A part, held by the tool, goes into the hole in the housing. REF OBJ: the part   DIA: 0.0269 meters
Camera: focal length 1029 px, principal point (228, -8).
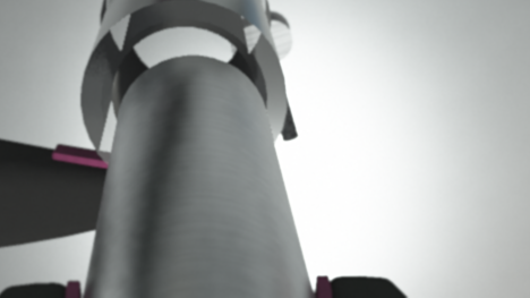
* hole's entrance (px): (184, 100)
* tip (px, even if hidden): (192, 124)
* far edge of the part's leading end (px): (191, 185)
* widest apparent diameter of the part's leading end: 128 px
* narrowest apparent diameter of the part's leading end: 121 px
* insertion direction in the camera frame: [-0.04, -0.21, 0.98]
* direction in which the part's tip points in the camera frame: [-0.04, -0.20, 0.98]
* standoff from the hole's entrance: 10 mm
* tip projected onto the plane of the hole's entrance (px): (192, 107)
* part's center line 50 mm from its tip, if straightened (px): (193, 251)

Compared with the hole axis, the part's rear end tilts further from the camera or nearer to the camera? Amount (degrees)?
nearer, 1 degree

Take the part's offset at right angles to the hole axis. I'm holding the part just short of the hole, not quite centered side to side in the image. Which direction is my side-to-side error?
Rightward.

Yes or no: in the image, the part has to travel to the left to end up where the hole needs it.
Yes

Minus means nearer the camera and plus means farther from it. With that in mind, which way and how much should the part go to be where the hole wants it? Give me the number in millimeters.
-1 mm
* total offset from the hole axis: 2 mm
